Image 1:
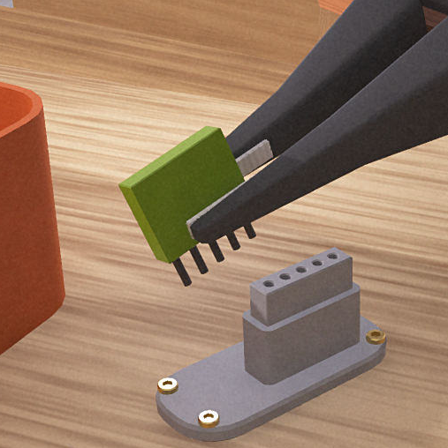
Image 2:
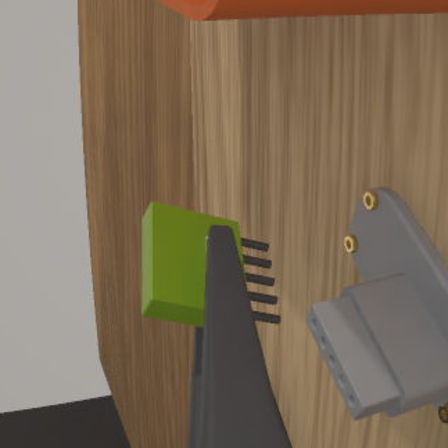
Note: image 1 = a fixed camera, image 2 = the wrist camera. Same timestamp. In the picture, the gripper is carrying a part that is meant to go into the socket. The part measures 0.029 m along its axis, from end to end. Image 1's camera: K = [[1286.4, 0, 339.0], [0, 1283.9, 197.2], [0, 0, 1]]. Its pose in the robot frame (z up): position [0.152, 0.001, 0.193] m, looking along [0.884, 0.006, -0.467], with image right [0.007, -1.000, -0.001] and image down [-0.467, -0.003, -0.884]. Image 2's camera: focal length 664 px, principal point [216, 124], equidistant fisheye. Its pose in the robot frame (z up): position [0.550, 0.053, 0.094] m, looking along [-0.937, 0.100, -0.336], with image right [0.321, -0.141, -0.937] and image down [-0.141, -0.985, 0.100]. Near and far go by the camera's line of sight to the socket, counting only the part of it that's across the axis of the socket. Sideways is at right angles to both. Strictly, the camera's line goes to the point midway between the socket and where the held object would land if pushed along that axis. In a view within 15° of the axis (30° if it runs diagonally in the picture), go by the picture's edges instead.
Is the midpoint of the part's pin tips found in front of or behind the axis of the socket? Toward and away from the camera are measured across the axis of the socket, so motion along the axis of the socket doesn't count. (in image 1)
in front
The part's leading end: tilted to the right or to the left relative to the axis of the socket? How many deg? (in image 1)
right, 21.0°
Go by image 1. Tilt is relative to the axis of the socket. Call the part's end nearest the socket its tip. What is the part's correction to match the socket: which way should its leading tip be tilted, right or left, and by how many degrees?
Left, 21.0 degrees
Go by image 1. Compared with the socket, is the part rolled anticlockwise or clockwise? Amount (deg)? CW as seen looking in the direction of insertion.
clockwise, 0.1°
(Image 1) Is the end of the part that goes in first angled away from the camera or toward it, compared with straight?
toward
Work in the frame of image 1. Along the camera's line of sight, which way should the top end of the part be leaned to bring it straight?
Toward the camera
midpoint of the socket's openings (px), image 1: [301, 269]
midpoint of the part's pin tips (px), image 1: [220, 259]
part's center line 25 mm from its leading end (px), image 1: [177, 171]
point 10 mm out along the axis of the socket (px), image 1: [301, 234]
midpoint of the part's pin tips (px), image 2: [272, 282]
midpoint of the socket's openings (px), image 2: [332, 361]
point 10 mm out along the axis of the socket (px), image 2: [291, 373]
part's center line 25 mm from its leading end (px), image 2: [166, 260]
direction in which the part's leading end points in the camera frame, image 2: [0.92, 0.27, 0.30]
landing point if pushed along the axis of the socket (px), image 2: [303, 275]
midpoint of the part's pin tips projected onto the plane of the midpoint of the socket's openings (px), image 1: [222, 287]
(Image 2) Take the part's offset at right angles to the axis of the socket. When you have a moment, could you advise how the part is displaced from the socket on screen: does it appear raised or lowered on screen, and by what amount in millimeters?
Raised, 20.3 mm
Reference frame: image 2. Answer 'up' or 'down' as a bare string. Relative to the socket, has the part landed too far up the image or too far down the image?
up
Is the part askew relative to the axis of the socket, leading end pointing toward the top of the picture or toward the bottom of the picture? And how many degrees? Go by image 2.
down, 20.2°
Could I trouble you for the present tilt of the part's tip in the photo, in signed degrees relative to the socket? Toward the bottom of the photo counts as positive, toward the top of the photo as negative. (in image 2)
+20.2°
